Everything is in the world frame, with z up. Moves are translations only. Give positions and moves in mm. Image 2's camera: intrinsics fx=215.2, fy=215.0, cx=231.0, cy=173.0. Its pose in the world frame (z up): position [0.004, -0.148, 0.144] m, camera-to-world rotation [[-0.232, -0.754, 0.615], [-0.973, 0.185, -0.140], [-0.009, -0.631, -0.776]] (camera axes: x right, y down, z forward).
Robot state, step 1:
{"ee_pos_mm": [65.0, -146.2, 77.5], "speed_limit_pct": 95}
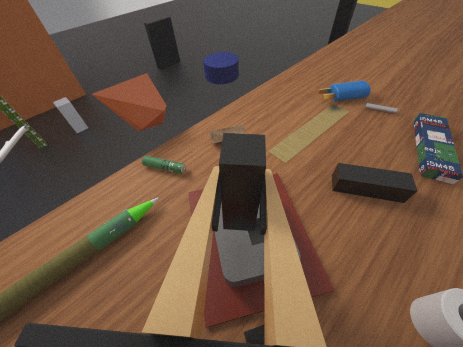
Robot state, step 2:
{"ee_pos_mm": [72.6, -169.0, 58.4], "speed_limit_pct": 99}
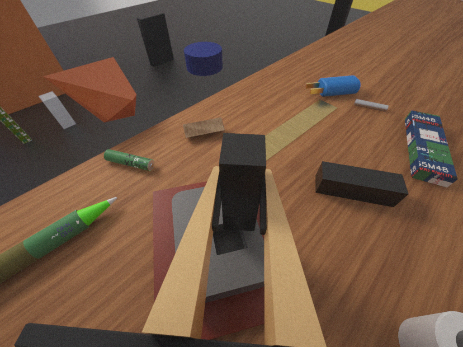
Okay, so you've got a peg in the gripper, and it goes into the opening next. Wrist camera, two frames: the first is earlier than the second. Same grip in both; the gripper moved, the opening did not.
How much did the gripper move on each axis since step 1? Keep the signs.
[7.6, -22.8, -19.1]
